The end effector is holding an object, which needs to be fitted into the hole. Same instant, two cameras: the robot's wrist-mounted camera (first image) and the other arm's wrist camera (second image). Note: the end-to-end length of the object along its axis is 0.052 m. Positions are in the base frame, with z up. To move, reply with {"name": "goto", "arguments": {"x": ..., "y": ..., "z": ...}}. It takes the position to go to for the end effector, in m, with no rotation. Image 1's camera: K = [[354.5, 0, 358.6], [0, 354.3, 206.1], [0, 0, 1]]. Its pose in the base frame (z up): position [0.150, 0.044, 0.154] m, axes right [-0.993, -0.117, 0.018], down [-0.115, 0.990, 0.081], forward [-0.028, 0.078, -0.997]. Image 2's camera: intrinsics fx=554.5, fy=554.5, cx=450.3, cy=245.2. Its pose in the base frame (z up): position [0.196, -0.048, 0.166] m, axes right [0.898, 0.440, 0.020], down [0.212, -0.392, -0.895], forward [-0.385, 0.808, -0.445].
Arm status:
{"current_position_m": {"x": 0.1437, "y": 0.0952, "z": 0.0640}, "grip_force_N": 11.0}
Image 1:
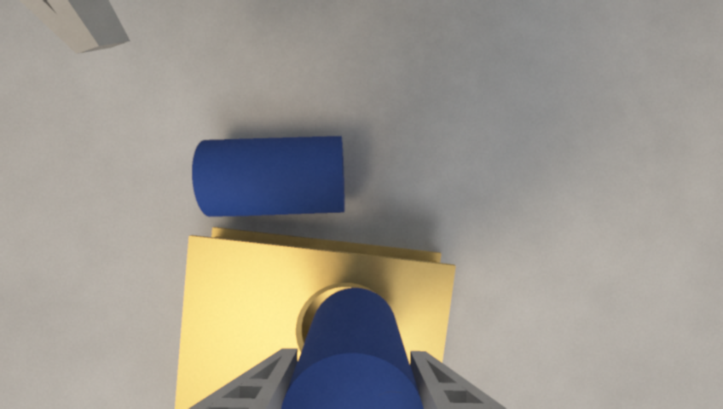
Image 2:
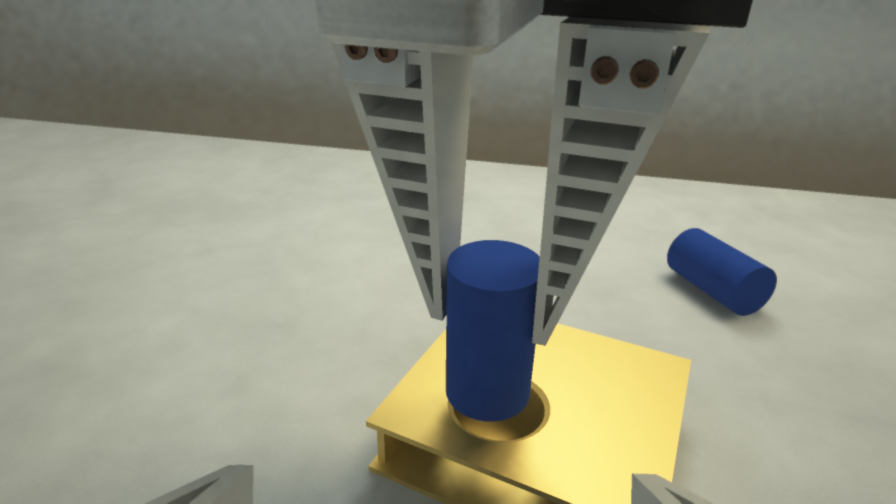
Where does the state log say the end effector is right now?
{"x": 0.1437, "y": 0.0952, "z": 0.0640}

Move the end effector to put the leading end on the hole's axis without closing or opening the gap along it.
{"name": "goto", "arguments": {"x": 0.1465, "y": 0.1004, "z": 0.0640}}

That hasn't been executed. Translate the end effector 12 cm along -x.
{"name": "goto", "arguments": {"x": 0.0237, "y": 0.0952, "z": 0.0640}}
